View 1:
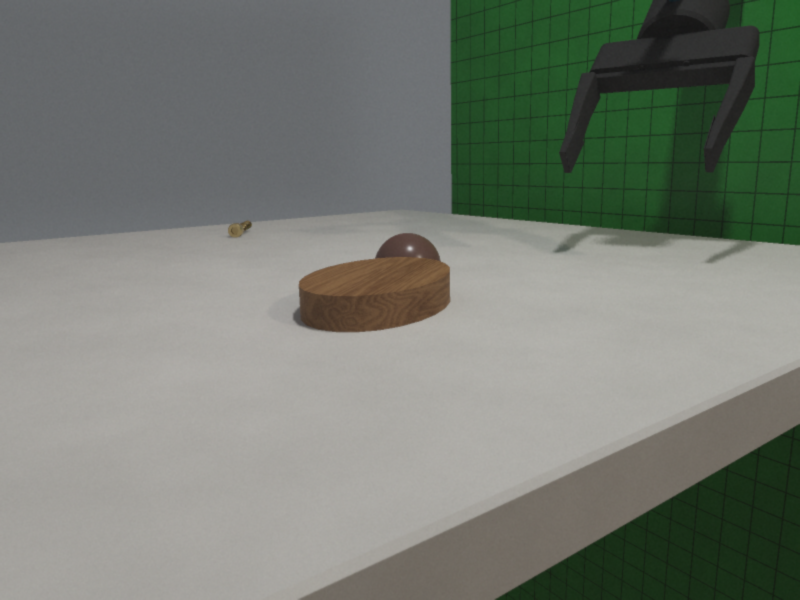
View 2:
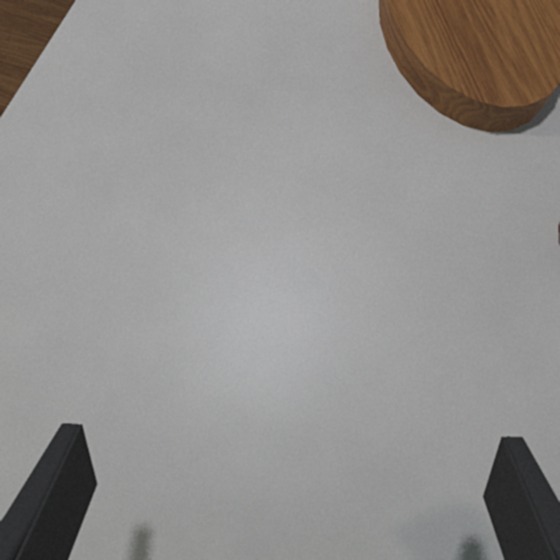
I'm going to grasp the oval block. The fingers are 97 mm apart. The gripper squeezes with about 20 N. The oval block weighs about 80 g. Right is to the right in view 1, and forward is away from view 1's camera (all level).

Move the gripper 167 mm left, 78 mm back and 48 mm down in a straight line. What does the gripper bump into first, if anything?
Nothing
